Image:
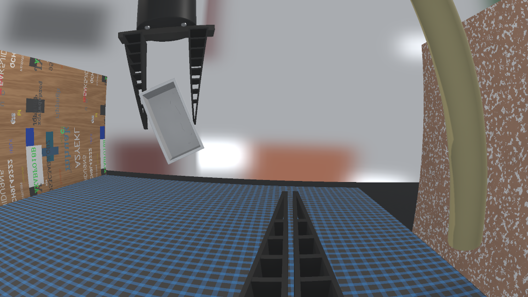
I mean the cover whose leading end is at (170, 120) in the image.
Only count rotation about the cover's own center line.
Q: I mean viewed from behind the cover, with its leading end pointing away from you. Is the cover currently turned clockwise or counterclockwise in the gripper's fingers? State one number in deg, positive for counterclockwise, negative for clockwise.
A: -19

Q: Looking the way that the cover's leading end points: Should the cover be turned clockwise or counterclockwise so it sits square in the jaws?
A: counterclockwise

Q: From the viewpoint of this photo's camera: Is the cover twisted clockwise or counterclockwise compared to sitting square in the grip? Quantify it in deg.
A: 19° counterclockwise
